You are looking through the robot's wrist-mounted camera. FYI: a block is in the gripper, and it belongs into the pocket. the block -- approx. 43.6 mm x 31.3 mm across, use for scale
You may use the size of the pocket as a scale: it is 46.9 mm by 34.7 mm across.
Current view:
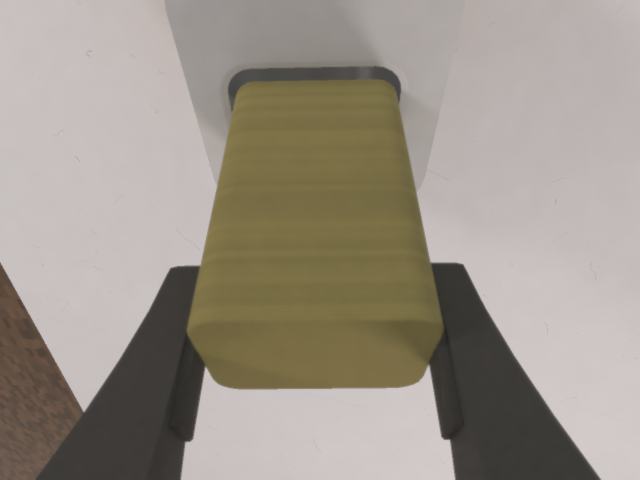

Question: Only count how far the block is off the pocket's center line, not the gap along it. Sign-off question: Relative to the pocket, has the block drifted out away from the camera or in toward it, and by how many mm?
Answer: Out away from the camera, 1.2 mm
